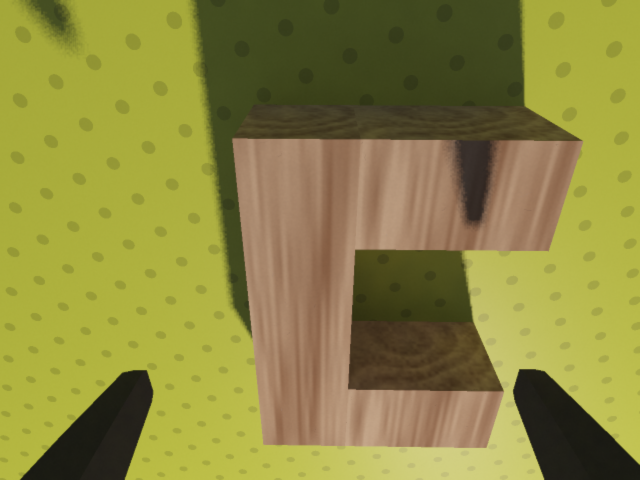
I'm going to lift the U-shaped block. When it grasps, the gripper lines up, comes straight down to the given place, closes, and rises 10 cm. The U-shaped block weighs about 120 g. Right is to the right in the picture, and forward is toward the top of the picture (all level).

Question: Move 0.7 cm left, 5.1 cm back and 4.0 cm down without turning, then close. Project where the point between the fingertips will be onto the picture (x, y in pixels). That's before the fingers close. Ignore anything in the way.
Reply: [310, 392]

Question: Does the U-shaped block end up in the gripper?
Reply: No.
